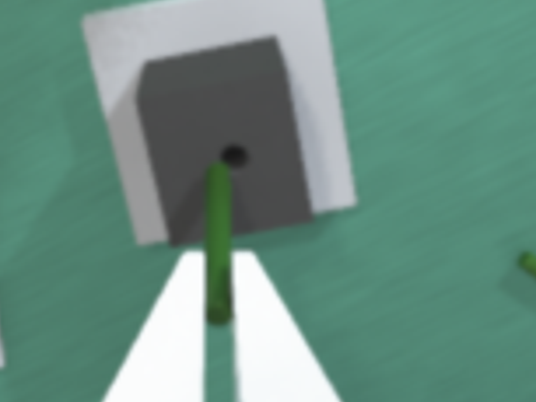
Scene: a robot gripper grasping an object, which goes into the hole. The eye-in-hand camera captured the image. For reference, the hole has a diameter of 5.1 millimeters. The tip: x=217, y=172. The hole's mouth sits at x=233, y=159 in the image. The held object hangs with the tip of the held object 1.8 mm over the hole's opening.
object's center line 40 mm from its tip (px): x=218, y=305
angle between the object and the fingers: 8 degrees
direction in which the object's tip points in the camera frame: [0.00, -0.47, 0.88]
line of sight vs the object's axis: 30 degrees
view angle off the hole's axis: 21 degrees
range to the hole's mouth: 17.6 cm
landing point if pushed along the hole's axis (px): x=217, y=169
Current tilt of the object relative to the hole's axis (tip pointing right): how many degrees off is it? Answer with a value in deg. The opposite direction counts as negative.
1
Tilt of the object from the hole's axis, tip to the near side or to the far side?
near side
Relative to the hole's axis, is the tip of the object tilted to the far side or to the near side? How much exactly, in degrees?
near side, 8 degrees
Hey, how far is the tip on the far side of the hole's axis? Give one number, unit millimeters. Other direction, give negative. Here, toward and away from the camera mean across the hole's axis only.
1.8
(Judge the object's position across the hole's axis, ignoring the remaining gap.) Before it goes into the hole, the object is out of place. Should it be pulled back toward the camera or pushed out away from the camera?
Pulled back
